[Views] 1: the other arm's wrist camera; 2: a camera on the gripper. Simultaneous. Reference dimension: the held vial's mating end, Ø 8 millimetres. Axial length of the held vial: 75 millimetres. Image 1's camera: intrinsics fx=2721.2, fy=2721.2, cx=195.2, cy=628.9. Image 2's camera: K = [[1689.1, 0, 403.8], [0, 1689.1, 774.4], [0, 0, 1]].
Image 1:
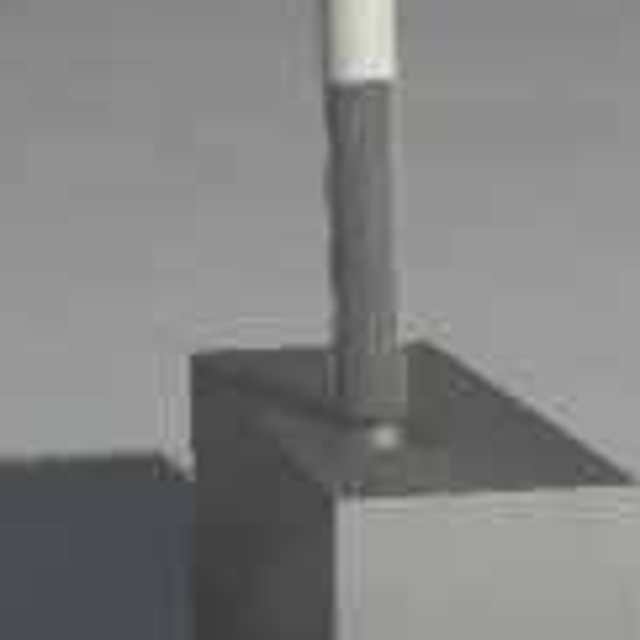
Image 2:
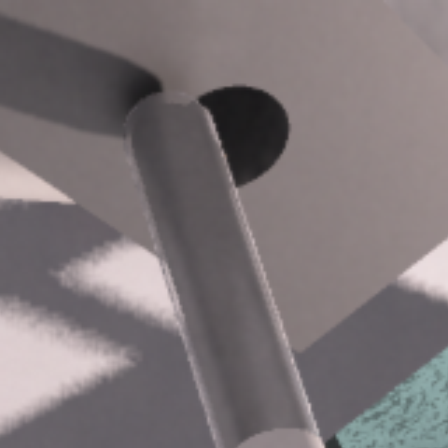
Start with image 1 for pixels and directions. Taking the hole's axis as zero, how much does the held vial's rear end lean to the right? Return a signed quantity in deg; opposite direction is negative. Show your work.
Tip at (369, 414)
30 mm back along its center line: (360, 144)
If it were straight, that would be at (370, 144)
The difference has a component of 9.6 px to the left
At about 9.16 px/mm, that's 9.6 / 9.16 = 1.0 mm
Its rear end leans asin(1.0 / 30) = 2° that way, so its tip points to the right
Answer: -2
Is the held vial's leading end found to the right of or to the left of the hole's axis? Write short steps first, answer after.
Tip at (369, 414), hole at (400, 437)
Gap along the axis ≈ 1.3 mm
Pushed straight in, it lands at (369, 426)
Its miss has a component of 31.1 px to the left
Scale that way ≈ 9.01 px/mm
Offset = 31.1 / 9.01 = 3.5 mm
Answer: Left
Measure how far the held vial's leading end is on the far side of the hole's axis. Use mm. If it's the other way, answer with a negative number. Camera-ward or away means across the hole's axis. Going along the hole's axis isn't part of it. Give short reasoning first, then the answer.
Image 1: tip at (369, 414), hole at (400, 437)
Image 2: tip at (165, 125), hole at (226, 140)
Let g be the gap along the axis, d the offset away from image 1's camera, and s the offset to the right in image 1
s ≈ -3.5 mm
In image 1 it looks 2.5 mm out along the axis: 0.98 g + 0.2 d = 2.5
In image 2 it looks -3.0 mm out along the axis: 0.7 g - 0.7 d - 0.12 s = -3.0
Solving: g = 1.3 mm, d = 6.2 mm
Answer: 6.2
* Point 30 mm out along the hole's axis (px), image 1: (402, 162)
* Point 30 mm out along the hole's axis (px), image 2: (327, 393)
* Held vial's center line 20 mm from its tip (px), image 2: (221, 297)
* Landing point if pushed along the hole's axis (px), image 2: (161, 114)
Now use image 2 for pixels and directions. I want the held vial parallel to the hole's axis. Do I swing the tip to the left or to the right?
Left
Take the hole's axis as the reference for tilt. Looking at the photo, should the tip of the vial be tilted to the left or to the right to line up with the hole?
To the left.
